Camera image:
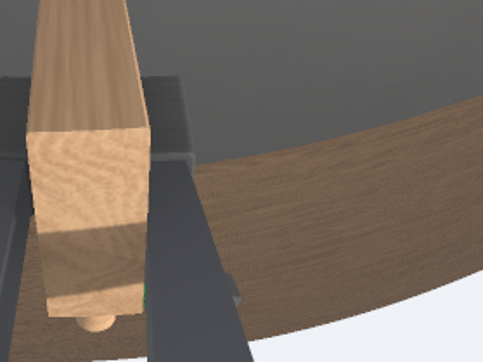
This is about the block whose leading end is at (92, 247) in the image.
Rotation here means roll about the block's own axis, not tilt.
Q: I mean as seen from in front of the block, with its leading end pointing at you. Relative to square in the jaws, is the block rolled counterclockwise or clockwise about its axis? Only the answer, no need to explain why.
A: clockwise

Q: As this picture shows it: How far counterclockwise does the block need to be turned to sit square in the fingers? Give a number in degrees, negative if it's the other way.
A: -4

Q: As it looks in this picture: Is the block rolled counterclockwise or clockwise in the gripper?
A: counterclockwise

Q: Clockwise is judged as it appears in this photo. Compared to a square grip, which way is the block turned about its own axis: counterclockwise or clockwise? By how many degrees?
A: 4° counterclockwise
